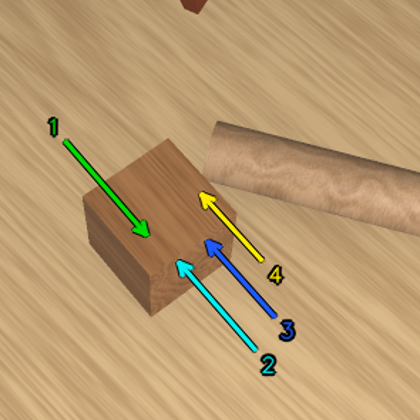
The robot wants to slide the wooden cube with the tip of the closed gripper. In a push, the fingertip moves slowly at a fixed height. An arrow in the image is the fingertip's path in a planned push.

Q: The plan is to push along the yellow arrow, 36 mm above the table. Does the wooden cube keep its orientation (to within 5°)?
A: No
